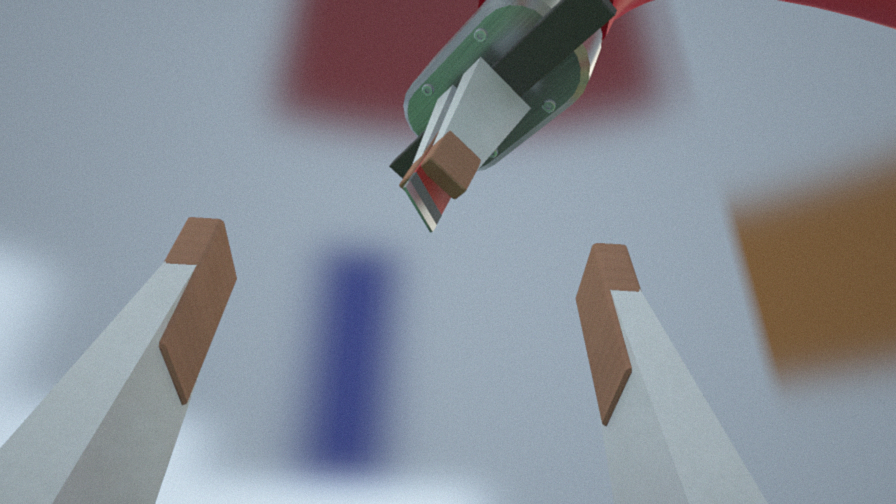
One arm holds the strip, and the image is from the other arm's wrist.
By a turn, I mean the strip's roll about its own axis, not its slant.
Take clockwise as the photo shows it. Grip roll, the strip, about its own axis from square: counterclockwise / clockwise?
Clockwise
